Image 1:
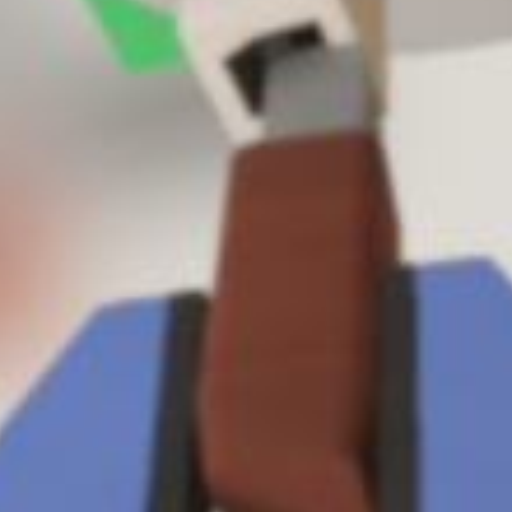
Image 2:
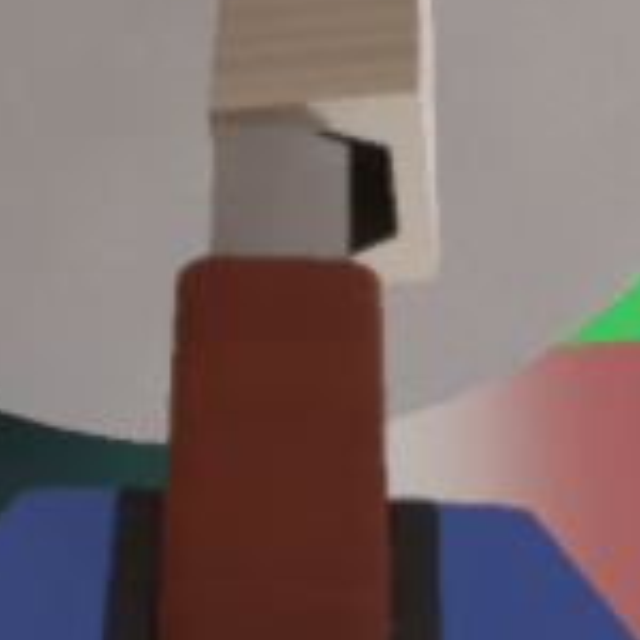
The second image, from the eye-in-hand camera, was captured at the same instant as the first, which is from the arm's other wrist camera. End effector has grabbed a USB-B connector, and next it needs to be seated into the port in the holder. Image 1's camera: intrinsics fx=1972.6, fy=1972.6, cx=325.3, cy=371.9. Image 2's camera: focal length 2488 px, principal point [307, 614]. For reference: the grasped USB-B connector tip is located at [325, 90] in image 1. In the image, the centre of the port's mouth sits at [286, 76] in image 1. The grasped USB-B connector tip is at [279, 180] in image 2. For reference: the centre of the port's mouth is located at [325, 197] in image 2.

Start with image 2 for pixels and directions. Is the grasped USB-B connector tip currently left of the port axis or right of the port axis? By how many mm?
2.7 mm left
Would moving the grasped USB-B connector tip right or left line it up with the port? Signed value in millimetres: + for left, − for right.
-2.7
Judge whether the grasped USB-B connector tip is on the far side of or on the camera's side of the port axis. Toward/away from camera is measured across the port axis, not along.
camera's side
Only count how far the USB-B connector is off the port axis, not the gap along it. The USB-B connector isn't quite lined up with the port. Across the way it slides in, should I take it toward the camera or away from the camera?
away
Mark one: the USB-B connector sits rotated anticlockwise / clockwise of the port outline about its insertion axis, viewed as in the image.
clockwise
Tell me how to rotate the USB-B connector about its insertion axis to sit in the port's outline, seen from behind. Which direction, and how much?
Counterclockwise, 9 degrees
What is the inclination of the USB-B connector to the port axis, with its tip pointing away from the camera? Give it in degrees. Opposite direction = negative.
-7
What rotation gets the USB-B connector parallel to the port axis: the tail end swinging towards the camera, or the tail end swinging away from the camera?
towards
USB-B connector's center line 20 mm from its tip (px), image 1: [311, 269]
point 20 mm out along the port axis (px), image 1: [282, 278]
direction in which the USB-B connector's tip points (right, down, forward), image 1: [0.05, -0.69, 0.72]
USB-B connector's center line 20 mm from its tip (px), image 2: [276, 436]
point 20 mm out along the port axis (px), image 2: [318, 417]
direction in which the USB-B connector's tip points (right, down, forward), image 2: [0.00, -0.76, 0.64]
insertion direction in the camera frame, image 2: [0.02, -0.68, 0.73]
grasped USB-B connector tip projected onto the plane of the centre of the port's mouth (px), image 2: [279, 174]
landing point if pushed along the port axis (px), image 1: [325, 85]
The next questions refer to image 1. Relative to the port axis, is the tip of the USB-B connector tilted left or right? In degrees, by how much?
3 deg right
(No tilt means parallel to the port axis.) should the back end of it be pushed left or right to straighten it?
right
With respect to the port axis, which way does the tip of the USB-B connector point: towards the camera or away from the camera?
away
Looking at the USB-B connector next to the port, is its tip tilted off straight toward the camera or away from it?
Its tip is tilted off away from the camera.
